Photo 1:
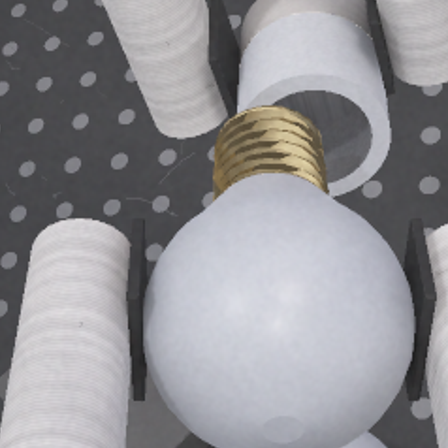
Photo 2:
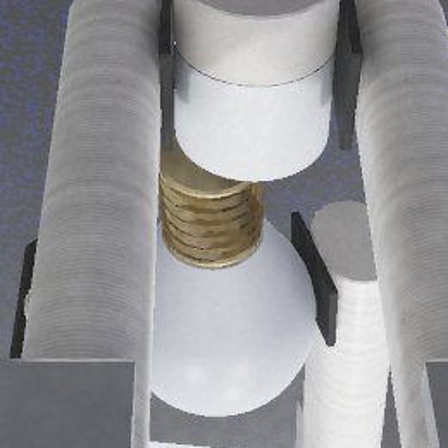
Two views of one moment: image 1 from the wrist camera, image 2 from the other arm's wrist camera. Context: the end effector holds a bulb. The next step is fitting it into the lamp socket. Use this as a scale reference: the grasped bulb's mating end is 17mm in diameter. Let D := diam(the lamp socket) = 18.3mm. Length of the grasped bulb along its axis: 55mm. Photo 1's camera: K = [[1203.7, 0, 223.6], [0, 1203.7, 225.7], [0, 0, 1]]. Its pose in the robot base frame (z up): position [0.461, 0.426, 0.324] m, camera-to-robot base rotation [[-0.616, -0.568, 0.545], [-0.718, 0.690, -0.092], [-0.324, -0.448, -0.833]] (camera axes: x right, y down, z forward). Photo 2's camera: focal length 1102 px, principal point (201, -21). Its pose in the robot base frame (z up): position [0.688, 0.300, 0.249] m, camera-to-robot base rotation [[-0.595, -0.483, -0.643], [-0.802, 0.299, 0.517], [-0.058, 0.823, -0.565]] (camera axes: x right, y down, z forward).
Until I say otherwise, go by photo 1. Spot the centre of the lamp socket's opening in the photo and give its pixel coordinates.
(313, 139)
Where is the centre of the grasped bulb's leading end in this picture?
(268, 147)
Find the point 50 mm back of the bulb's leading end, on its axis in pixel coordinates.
(281, 396)
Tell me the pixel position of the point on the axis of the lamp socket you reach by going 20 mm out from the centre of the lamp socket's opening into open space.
(316, 221)
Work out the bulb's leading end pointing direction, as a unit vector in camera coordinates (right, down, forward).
[0.00, -0.65, 0.76]
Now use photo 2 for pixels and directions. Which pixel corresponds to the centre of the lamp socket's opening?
(251, 126)
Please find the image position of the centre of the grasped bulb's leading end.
(210, 154)
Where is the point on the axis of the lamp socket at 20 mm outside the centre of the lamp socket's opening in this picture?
(248, 216)
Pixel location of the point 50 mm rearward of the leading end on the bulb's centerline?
(218, 352)
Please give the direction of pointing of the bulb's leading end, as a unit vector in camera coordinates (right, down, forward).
[-0.03, -0.81, -0.58]
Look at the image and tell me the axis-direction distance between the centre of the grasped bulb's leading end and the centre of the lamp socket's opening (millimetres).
3.5 mm
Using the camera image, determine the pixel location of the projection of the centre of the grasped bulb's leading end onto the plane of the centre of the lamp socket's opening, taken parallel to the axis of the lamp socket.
(210, 138)
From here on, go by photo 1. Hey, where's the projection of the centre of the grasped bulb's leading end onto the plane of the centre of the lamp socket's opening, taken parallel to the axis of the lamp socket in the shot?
(268, 134)
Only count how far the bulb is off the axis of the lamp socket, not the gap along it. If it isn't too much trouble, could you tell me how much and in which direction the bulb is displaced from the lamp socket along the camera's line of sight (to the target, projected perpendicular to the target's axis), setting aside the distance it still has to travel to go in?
1.1 mm toward the camera
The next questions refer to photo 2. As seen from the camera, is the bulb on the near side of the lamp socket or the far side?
near
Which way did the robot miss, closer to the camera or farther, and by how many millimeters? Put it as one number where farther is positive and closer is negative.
-2.9 mm
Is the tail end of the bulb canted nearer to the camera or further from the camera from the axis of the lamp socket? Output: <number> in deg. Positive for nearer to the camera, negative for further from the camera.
-1
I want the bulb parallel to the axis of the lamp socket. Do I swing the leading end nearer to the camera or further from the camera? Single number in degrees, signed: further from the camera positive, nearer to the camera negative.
1
